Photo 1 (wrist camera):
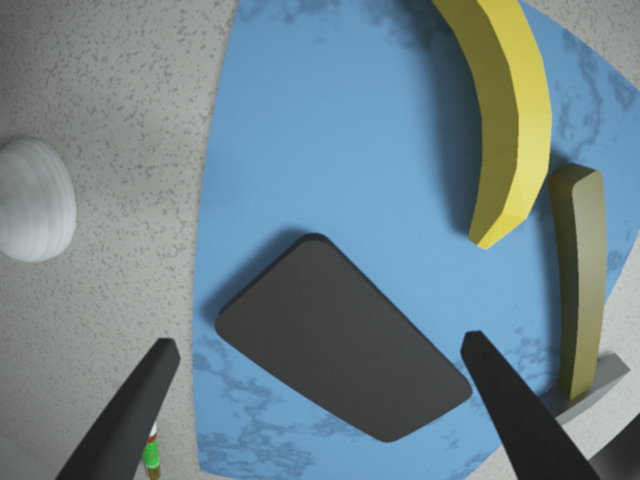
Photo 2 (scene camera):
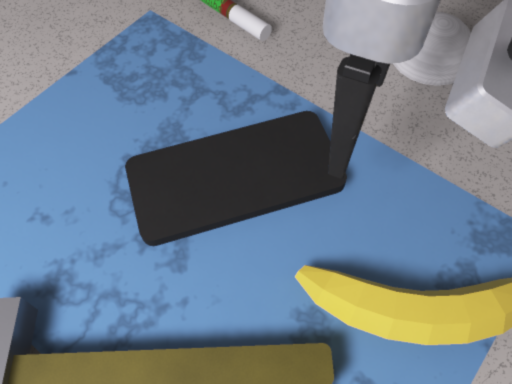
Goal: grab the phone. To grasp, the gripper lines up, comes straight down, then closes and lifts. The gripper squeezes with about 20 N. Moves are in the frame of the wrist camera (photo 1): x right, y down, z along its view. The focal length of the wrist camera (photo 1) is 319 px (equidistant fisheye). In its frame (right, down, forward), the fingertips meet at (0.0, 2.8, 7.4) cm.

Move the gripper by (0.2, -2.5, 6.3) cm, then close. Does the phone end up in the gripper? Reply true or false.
false

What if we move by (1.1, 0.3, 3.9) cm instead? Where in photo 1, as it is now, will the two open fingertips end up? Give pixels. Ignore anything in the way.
(249, 325) and (445, 317)

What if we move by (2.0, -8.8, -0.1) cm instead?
(257, 23) and (503, 40)

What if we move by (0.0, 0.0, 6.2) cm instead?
(236, 304) and (403, 300)
